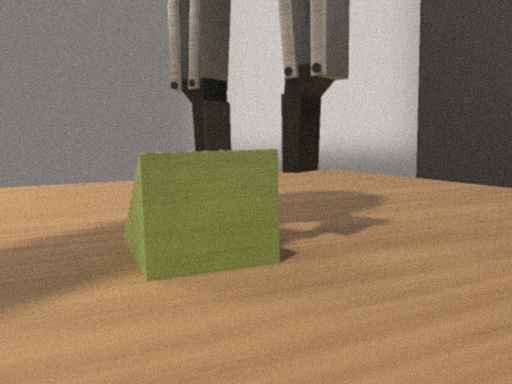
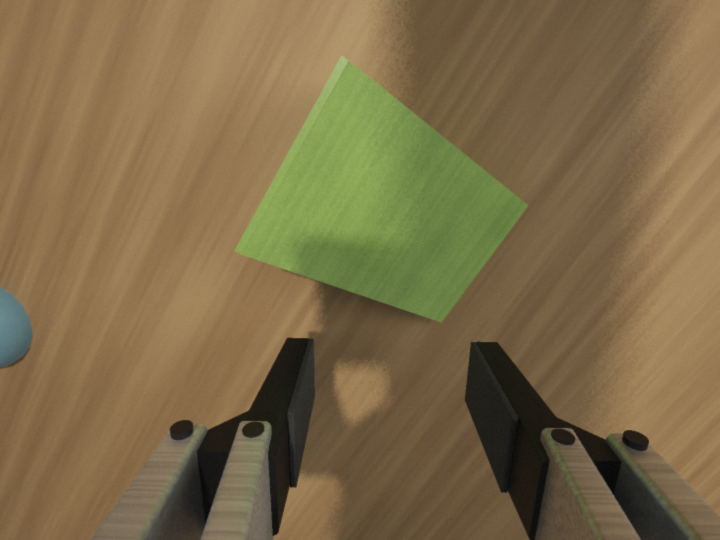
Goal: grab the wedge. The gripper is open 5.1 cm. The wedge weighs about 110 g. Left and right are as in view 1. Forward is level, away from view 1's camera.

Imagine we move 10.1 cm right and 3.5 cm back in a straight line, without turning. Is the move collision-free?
Yes
